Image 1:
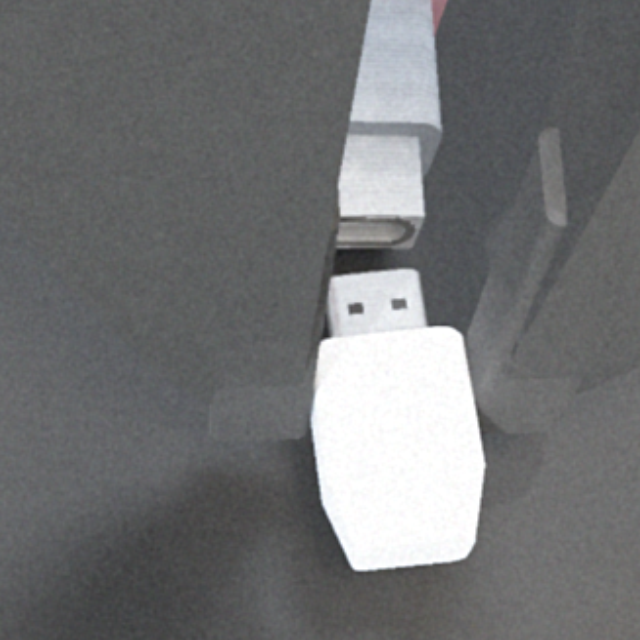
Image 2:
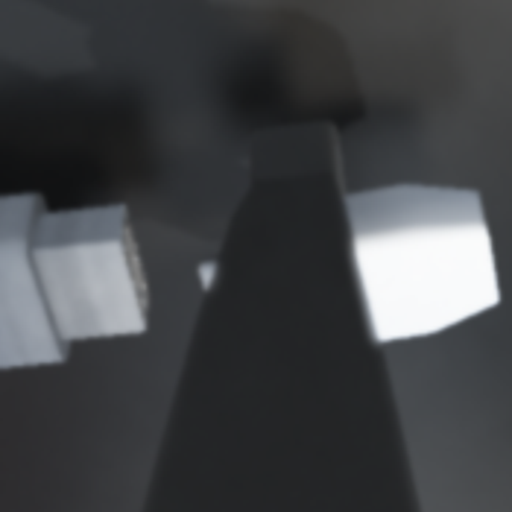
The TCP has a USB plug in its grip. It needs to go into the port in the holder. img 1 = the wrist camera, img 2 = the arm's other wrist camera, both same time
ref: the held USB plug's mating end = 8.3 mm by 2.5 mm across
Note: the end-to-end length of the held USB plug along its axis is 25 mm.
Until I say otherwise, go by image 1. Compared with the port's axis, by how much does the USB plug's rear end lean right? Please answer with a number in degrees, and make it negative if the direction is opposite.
5
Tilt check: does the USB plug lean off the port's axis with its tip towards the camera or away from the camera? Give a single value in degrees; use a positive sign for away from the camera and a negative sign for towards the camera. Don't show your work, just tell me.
-1
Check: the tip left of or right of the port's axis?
right
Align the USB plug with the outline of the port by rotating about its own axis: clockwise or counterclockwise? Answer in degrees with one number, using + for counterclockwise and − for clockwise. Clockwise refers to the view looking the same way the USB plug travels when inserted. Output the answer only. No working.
-5
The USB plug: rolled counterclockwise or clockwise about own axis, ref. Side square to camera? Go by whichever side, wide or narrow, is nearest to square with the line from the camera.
clockwise
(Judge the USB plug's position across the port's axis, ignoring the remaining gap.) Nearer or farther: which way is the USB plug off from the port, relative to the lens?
Nearer
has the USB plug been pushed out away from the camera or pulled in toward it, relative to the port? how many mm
pulled in toward the camera, 4.6 mm
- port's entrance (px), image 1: (356, 231)
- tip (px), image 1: (370, 278)
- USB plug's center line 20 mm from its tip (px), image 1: (404, 497)
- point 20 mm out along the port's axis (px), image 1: (368, 438)
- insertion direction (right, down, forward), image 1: [-0.02, -0.97, 0.26]
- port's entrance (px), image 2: (135, 268)
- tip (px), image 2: (210, 294)
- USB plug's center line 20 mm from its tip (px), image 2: (431, 256)
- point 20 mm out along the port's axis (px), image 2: (348, 244)
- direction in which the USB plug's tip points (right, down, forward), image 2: [-0.97, 0.18, 0.16]
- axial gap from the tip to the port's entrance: 7.4 mm
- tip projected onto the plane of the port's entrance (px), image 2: (130, 302)
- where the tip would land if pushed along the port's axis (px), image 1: (365, 202)
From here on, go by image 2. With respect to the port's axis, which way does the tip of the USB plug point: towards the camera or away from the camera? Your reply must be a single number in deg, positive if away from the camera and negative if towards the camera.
3
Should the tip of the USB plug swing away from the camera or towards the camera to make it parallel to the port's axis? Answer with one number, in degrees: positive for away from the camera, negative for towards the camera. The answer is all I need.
-3
